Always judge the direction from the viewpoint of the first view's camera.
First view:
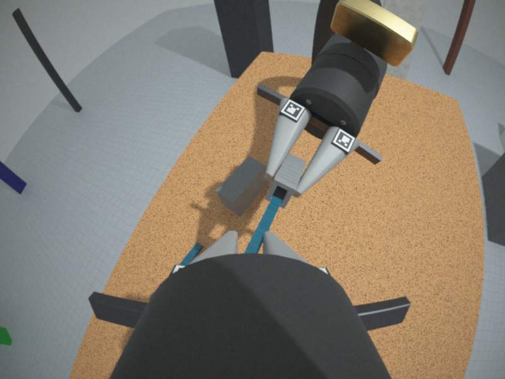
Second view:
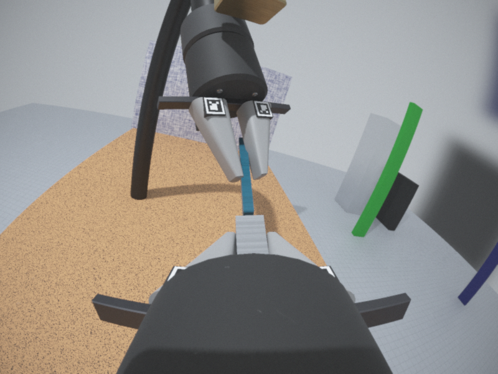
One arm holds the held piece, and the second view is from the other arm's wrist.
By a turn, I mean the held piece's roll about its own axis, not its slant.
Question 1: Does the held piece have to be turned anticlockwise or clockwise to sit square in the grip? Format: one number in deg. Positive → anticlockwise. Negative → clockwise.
14.9
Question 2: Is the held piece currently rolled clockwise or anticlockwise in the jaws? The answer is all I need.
clockwise
